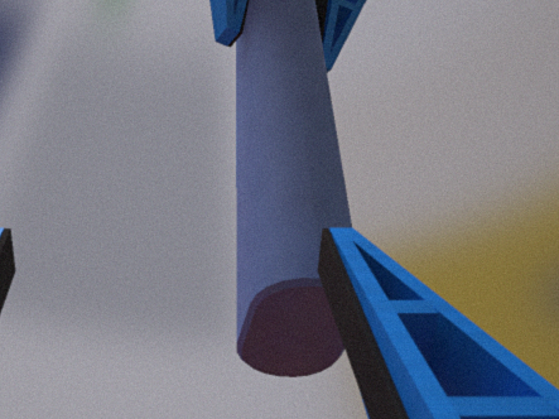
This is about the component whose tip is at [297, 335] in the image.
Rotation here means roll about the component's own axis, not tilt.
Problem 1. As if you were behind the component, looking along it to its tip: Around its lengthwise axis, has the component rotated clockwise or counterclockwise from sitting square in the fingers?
clockwise
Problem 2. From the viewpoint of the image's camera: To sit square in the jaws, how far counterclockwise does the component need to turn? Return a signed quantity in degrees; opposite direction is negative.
-17
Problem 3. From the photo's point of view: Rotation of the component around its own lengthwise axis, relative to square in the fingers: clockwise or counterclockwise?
counterclockwise
